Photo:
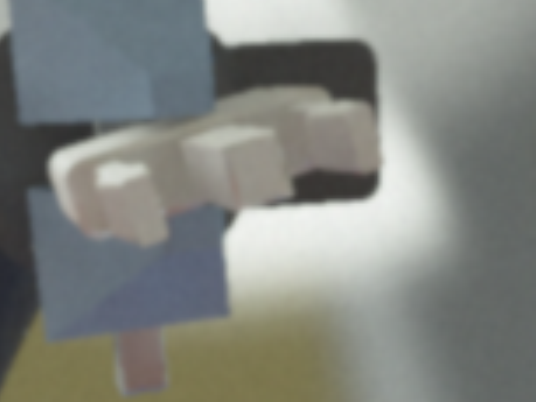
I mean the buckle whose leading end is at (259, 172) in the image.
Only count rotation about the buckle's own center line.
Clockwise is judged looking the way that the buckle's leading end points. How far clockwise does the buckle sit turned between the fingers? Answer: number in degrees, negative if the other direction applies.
12
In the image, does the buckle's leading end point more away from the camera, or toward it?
Toward
